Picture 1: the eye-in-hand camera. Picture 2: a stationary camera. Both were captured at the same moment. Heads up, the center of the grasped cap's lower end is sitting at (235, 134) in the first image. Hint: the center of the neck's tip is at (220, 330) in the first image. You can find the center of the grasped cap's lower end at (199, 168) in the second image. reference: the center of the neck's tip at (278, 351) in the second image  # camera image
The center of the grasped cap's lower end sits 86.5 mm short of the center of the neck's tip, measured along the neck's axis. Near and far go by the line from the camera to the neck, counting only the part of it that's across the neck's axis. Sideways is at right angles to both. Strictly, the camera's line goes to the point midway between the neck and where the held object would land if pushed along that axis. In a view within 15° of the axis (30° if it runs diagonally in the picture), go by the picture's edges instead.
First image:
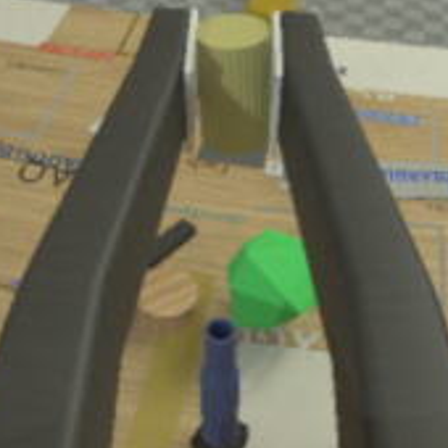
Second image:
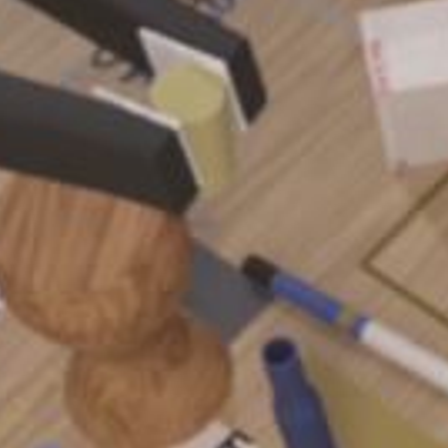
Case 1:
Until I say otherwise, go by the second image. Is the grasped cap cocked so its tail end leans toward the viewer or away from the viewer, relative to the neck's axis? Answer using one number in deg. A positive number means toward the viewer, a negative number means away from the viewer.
2
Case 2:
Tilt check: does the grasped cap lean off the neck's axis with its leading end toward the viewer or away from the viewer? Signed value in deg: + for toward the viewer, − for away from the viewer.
-2
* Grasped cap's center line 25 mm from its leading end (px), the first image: (232, 44)
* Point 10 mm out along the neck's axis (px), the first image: (220, 312)
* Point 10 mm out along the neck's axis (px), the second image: (272, 332)
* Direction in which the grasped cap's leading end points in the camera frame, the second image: [-0.07, 0.44, 0.89]
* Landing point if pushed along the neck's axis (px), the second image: (265, 358)
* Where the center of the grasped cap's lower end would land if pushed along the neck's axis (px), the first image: (230, 335)
